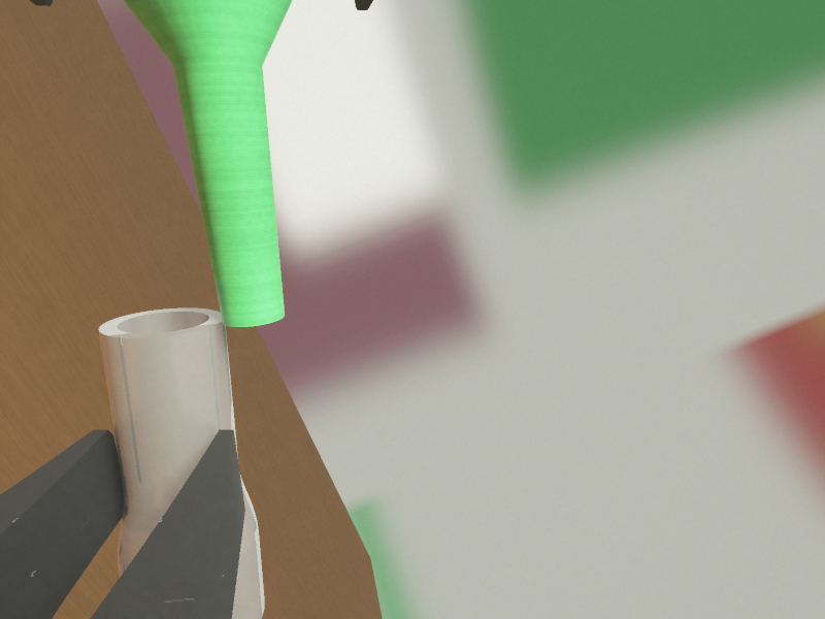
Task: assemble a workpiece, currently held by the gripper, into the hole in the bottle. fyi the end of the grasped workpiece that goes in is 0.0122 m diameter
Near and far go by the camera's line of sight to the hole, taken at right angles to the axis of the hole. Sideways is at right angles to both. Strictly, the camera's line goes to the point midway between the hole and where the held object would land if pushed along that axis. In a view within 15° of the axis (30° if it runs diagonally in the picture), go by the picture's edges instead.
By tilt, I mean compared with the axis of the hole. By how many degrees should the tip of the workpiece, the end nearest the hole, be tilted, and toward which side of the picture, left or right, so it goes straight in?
3° to the left
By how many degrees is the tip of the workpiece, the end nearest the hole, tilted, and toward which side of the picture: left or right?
3° to the right
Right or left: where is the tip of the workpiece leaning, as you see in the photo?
right
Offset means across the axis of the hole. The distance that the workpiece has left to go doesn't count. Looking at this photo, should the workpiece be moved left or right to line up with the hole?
It should be moved left.
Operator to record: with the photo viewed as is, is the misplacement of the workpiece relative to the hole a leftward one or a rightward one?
Rightward
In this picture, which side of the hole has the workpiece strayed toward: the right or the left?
It has strayed toward the right.
